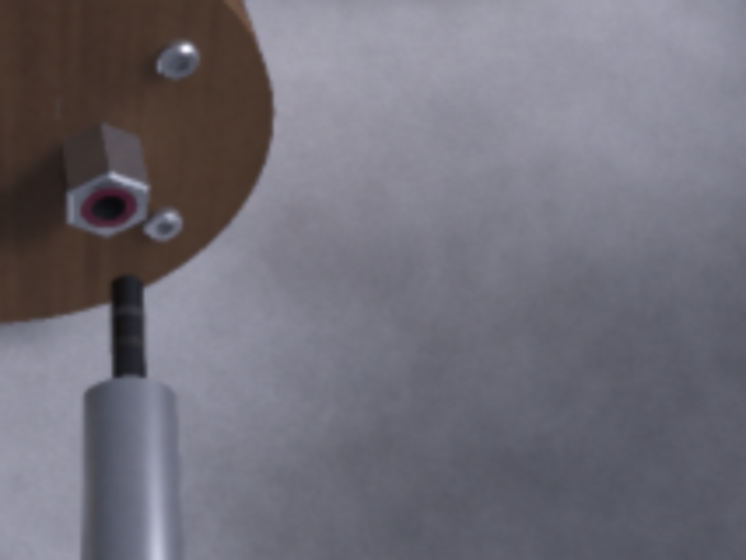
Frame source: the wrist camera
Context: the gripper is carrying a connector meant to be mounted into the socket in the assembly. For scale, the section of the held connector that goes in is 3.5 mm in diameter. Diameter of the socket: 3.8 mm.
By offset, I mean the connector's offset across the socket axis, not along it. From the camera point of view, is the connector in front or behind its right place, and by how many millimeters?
Behind, 5.5 mm

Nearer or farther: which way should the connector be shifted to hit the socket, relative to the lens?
Nearer

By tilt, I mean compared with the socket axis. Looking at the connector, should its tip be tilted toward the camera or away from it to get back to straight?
away

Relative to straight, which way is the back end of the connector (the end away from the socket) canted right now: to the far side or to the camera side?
Far side

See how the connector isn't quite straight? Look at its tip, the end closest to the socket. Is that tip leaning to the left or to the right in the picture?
Right
